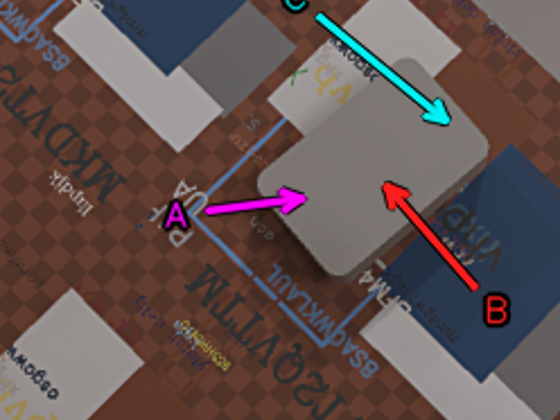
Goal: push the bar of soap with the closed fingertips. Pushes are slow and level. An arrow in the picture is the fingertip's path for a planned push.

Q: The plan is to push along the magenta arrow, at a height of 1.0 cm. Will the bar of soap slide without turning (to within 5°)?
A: Yes.
